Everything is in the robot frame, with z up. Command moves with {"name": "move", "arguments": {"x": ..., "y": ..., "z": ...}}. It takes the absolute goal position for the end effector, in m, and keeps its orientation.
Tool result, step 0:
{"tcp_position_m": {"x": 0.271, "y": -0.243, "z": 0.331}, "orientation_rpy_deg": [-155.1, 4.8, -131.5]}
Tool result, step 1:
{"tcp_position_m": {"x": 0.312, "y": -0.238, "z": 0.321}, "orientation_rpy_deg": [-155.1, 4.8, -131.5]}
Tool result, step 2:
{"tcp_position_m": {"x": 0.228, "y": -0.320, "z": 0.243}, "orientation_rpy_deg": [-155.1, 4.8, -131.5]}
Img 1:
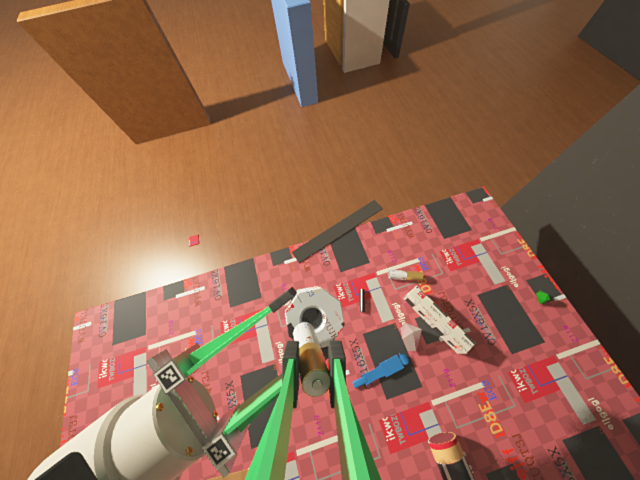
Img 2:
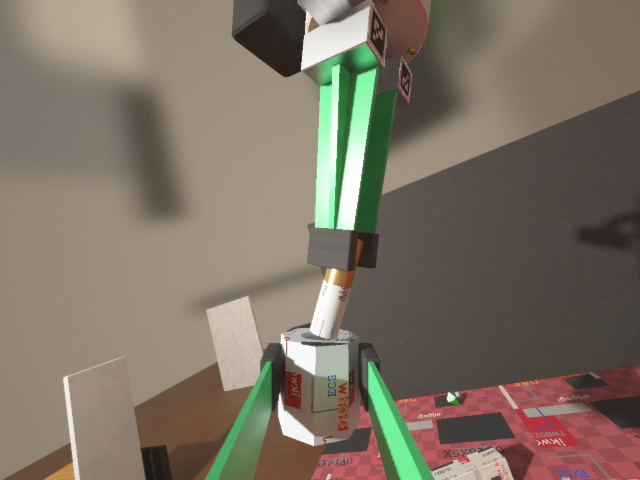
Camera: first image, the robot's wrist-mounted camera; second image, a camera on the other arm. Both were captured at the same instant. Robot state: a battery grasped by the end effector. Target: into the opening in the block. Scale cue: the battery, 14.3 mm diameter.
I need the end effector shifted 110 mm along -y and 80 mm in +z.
{"name": "move", "arguments": {"x": 0.228, "y": -0.430, "z": 0.323}}
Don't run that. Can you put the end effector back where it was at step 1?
{"name": "move", "arguments": {"x": 0.312, "y": -0.238, "z": 0.321}}
